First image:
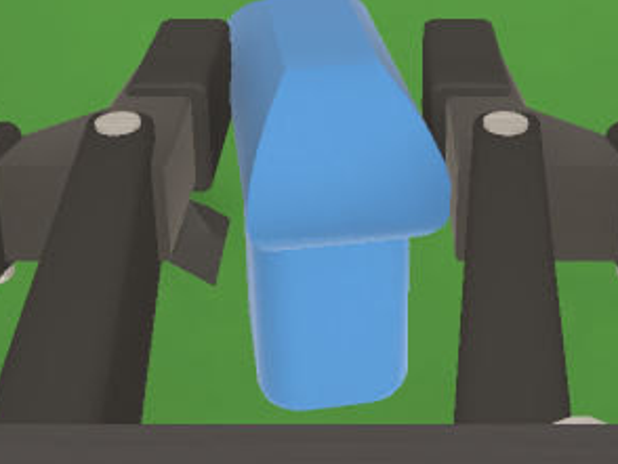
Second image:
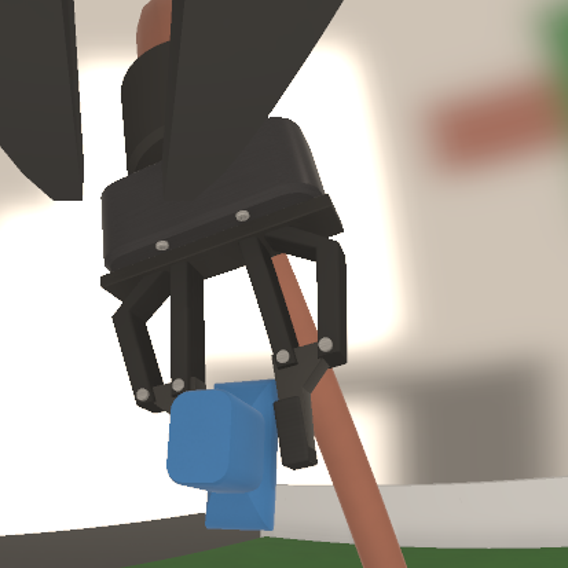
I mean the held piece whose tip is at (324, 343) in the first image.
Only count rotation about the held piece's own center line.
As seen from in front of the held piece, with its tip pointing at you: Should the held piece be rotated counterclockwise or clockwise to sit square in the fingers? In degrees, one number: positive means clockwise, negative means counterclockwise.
-10.3
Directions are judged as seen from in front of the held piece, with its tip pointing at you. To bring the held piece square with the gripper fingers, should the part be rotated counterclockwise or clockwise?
counterclockwise
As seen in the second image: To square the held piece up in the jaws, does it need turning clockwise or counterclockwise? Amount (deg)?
10.3 degrees counterclockwise
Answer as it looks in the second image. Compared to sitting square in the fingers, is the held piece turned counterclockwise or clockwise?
clockwise
